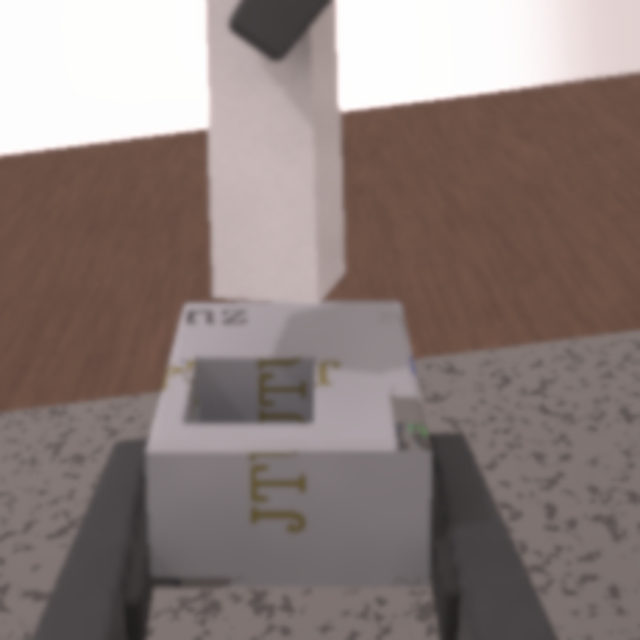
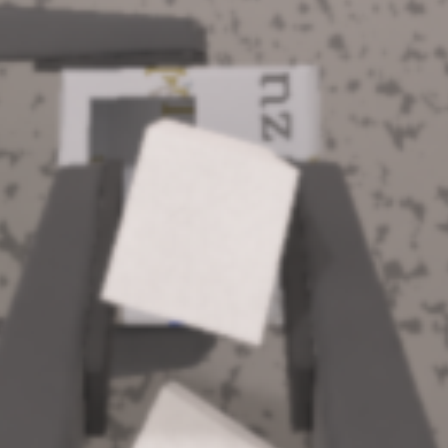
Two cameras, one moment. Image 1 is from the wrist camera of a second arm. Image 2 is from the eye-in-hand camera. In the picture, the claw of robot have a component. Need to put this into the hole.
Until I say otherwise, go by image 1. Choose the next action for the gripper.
Swing the component's rear end 8 deg to the near side, pivoting on its tip. Roll it 16 deg counterclockwise, as seen from its rear end. Shift the component 4.4 mm left and 10.7 mm to the near side. Then guide it straight in.
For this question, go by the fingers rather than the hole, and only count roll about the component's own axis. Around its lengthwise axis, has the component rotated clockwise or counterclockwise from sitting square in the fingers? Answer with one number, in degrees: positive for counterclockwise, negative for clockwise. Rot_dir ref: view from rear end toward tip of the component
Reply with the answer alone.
-15
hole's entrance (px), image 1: (252, 387)
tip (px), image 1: (281, 284)
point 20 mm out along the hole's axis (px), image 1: (250, 253)
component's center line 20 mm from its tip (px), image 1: (277, 151)
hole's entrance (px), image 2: (142, 156)
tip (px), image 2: (201, 188)
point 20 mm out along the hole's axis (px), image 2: (115, 165)
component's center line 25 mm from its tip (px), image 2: (201, 201)
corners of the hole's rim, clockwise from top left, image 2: (89, 97), (196, 95), (197, 217), (86, 218)
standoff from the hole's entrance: 10.3 mm
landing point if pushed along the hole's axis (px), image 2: (210, 182)
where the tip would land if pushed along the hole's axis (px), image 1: (282, 348)
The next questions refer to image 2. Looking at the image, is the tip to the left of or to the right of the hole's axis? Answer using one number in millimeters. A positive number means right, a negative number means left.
10.9
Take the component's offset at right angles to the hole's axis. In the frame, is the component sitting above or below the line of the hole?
Below
